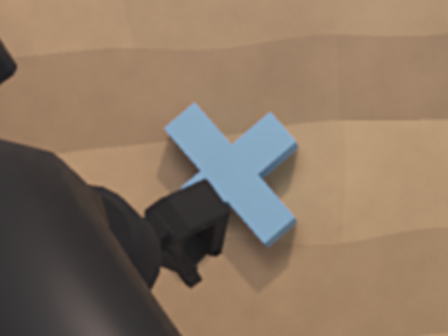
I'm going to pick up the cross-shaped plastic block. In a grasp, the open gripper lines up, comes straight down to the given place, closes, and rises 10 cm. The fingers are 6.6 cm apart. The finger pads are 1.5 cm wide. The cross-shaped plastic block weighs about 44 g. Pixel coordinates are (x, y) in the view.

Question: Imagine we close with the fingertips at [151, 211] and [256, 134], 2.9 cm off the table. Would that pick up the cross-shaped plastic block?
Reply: No
